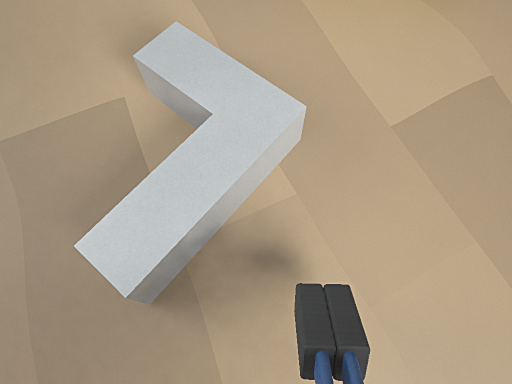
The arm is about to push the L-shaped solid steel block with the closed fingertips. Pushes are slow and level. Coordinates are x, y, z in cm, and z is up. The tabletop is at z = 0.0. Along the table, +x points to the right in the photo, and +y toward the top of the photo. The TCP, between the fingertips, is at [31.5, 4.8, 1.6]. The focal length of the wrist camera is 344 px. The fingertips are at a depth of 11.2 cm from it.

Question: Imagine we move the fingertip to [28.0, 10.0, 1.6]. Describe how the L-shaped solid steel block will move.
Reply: It slides along with almost no turn.

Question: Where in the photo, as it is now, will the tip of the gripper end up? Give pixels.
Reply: [220, 158]
